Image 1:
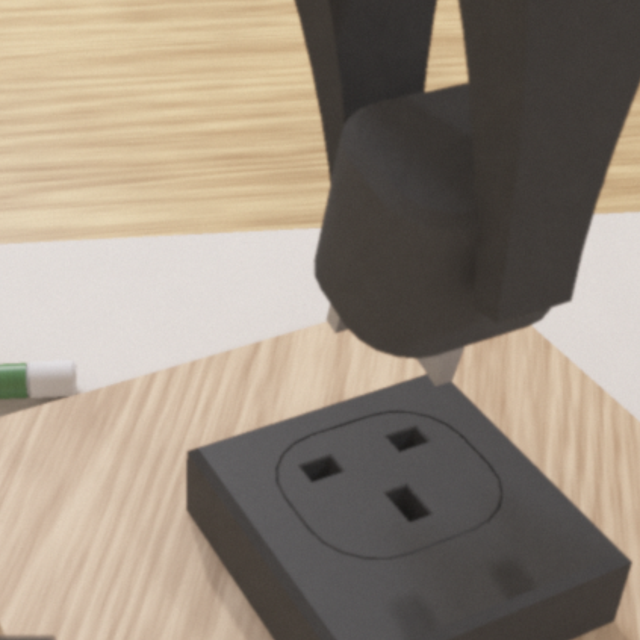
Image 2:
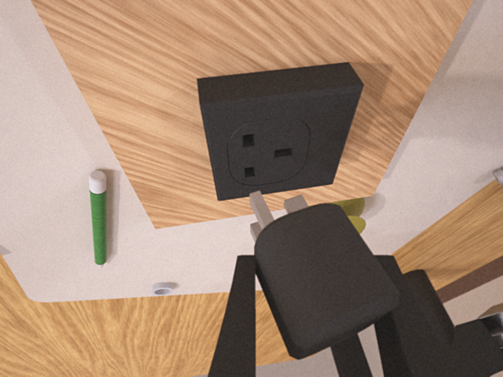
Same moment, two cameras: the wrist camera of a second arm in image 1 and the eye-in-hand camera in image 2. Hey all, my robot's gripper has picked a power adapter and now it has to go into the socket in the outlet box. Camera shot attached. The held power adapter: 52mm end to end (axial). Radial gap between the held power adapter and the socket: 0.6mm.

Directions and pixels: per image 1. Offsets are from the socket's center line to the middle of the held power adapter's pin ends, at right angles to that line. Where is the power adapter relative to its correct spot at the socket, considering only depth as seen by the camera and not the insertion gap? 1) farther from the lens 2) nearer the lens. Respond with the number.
1

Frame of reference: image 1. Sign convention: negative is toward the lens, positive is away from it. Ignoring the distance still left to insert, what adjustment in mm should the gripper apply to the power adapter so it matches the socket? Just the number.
-6.0

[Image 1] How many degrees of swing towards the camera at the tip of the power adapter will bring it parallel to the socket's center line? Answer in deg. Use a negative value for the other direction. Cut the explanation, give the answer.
10

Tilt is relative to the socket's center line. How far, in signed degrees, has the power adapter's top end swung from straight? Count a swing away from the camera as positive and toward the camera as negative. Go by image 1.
-10°

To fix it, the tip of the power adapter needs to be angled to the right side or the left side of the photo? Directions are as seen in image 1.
It needs to be angled to the right side.

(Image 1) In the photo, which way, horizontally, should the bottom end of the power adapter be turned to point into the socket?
Right
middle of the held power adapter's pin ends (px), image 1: [413, 343]
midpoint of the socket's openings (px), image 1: [388, 480]
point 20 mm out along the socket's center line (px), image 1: [398, 408]
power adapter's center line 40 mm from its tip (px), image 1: [461, 195]
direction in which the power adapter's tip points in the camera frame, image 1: [-0.12, 0.66, 0.74]
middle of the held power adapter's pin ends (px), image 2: [275, 204]
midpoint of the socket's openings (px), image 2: [268, 155]
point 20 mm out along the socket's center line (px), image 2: [277, 187]
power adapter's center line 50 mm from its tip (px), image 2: [340, 327]
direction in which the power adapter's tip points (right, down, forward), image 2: [-0.37, -0.74, 0.56]
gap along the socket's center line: 32.3 mm
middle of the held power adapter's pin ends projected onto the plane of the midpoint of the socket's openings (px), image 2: [260, 149]
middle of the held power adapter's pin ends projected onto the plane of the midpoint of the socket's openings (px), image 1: [397, 462]
